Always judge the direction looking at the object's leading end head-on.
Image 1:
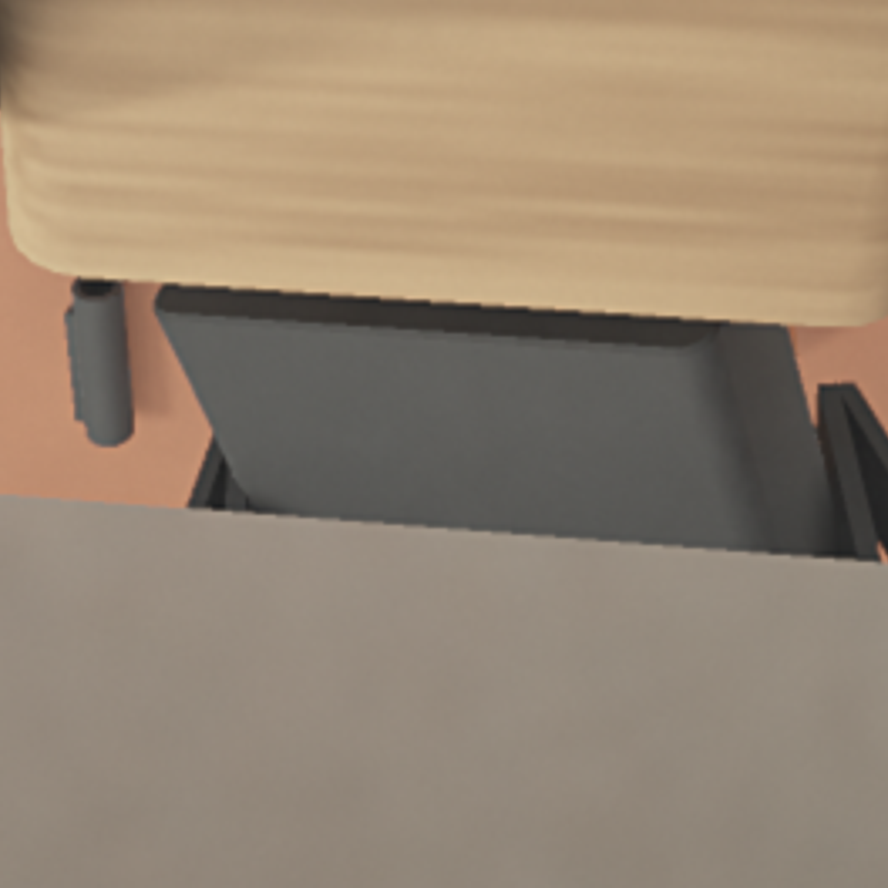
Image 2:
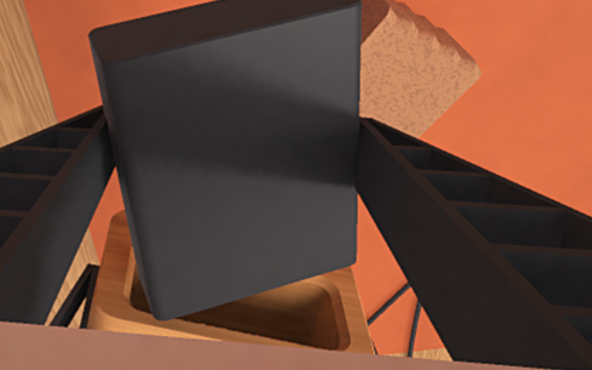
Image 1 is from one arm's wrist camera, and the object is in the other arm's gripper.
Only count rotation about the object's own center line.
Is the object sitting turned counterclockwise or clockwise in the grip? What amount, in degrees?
clockwise, 20°
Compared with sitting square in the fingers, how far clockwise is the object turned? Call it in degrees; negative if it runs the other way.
20
